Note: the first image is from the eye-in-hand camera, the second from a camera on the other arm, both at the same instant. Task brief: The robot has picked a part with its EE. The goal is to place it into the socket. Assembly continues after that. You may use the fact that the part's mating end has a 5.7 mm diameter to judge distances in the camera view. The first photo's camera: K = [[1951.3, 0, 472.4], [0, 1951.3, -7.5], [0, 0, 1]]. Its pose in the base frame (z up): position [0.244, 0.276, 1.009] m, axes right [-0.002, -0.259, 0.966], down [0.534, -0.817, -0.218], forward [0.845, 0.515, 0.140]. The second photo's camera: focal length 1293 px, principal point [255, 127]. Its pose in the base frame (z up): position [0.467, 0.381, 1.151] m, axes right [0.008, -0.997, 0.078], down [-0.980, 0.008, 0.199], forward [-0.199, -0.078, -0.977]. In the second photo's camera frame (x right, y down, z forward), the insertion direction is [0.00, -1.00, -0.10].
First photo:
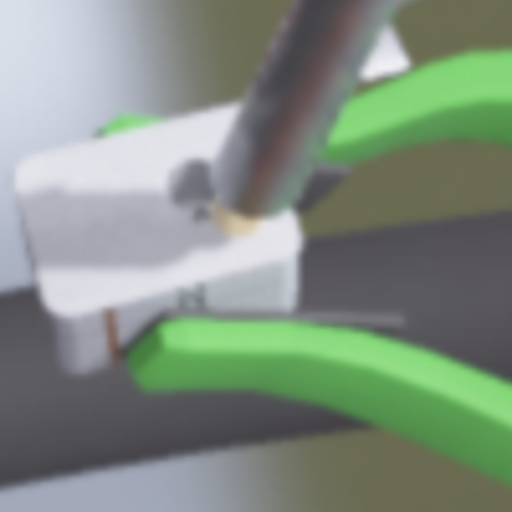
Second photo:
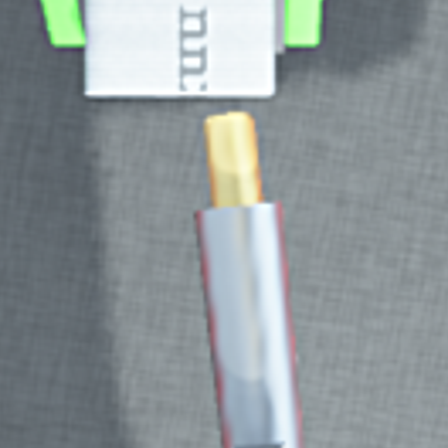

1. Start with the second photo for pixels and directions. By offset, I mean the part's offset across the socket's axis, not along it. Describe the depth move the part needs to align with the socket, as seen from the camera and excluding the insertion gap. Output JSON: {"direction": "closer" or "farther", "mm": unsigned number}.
{"direction": "farther", "mm": 3}
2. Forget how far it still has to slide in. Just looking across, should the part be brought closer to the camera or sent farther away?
farther away
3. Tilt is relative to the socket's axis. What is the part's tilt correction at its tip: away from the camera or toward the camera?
The tip needs 11° toward the camera.
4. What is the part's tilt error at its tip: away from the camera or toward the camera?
The tip is off by 11° away from the camera.
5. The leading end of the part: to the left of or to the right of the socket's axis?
Right
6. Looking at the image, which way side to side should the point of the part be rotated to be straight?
Right
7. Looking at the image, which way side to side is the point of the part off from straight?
Left
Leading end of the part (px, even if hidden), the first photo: [235, 217]
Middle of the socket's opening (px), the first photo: [192, 182]
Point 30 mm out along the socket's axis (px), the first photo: [187, 40]
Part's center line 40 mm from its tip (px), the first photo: [324, 44]
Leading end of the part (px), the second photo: [228, 116]
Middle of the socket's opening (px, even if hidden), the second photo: [167, 89]
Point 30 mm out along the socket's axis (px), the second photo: [169, 346]
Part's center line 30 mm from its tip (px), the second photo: [256, 385]
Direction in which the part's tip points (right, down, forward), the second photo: [-0.11, -0.99, 0.09]
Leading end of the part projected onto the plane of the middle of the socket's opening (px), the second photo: [228, 91]
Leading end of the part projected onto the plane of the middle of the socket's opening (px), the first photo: [235, 228]
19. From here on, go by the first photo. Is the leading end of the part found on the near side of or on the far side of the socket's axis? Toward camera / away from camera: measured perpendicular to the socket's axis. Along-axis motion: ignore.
Near side
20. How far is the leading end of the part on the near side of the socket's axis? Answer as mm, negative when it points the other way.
6
